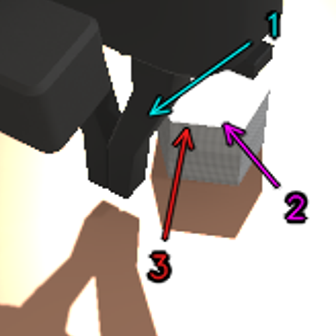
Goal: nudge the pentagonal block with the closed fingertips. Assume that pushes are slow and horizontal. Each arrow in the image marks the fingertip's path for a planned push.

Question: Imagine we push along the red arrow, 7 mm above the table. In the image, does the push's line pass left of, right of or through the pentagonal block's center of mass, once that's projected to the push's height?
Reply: Left of it

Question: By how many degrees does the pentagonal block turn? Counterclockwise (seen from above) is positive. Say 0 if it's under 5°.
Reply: -29
